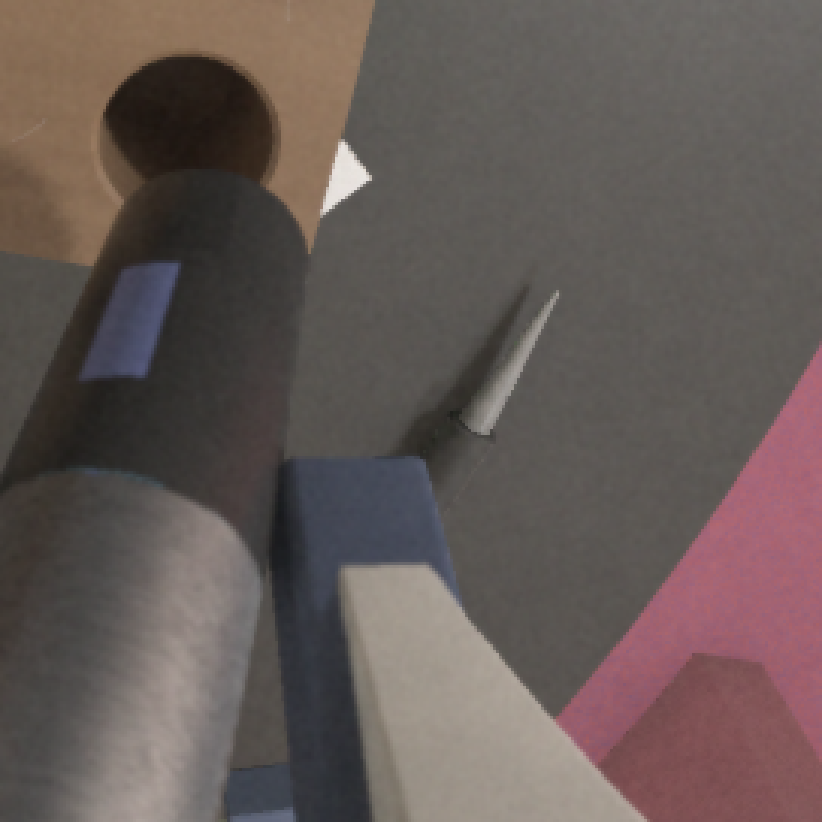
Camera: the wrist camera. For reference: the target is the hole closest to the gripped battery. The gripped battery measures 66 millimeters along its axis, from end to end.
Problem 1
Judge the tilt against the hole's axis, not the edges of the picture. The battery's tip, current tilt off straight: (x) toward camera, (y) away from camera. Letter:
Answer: x

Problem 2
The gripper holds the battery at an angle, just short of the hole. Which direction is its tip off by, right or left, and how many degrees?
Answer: Right, 15 degrees

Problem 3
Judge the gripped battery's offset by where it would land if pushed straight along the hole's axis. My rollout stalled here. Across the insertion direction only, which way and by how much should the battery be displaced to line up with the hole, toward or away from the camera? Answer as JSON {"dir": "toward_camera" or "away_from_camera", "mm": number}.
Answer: {"dir": "toward_camera", "mm": 5}

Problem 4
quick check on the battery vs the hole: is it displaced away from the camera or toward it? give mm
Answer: away from the camera, 5 mm

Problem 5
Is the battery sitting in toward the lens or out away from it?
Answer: out
